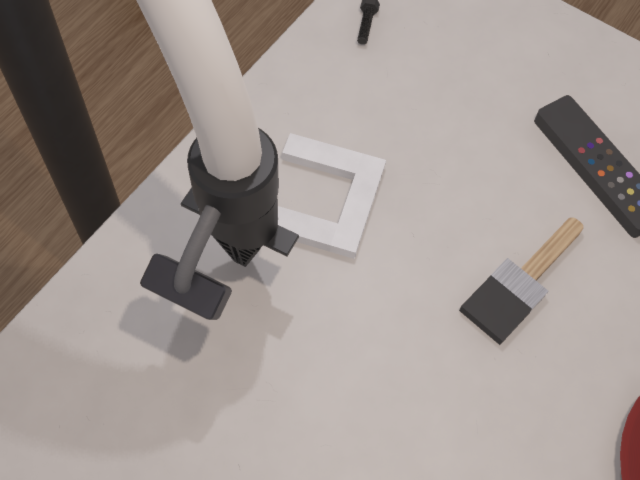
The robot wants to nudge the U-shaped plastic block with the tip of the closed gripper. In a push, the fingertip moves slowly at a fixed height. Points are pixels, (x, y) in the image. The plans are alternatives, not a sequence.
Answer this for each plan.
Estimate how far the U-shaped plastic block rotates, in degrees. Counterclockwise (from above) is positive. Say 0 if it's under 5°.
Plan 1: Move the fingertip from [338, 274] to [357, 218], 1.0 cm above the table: 18
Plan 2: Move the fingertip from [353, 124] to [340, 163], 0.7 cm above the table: 0
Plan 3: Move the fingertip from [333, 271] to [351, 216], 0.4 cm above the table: 15
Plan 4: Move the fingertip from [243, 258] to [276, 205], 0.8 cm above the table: -17
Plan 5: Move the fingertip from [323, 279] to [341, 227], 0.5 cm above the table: 7
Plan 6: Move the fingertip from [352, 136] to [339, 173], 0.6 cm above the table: 0
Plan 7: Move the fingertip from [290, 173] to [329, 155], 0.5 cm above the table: -22
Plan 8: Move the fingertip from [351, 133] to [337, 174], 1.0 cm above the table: 0
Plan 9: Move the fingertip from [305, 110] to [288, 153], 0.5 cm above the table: 13
